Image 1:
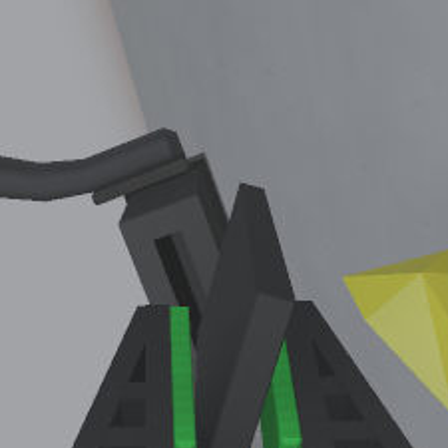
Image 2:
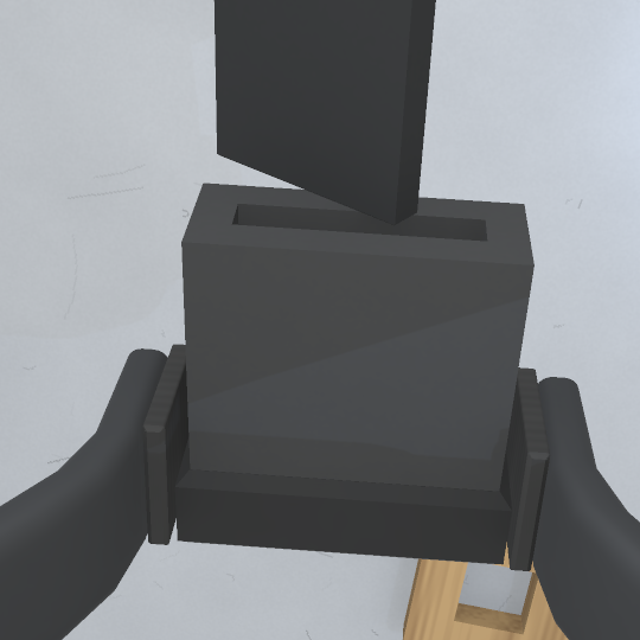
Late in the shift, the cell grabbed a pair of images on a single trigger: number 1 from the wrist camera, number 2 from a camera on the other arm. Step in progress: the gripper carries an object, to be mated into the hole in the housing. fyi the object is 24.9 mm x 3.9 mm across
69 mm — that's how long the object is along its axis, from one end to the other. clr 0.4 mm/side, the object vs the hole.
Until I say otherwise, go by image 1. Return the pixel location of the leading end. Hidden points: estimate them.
[230, 260]

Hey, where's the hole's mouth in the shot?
[195, 308]

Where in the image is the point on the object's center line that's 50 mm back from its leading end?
[236, 355]

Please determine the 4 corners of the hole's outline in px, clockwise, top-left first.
[153, 240], [181, 230], [235, 374], [208, 383]

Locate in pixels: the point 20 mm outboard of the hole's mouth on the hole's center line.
[193, 344]

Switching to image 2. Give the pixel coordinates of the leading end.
[313, 183]

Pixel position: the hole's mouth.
[360, 222]

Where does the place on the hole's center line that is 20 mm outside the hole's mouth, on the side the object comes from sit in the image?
[371, 28]

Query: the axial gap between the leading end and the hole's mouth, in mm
0 mm

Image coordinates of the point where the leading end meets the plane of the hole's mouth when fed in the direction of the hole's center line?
[313, 184]

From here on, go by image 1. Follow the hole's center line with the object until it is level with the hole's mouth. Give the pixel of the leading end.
[230, 260]

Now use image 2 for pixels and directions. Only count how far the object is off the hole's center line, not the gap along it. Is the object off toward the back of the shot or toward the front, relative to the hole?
Toward the back

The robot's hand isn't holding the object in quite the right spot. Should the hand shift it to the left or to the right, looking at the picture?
It should shift it to the right.

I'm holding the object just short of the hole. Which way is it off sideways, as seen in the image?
Left.

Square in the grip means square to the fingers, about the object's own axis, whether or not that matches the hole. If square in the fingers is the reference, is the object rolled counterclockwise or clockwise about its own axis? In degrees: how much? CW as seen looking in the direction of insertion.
clockwise, 16°

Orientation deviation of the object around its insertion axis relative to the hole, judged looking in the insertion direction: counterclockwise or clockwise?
clockwise

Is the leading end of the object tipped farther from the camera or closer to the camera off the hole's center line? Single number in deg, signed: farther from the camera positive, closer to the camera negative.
0

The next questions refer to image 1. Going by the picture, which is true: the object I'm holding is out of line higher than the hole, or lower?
higher
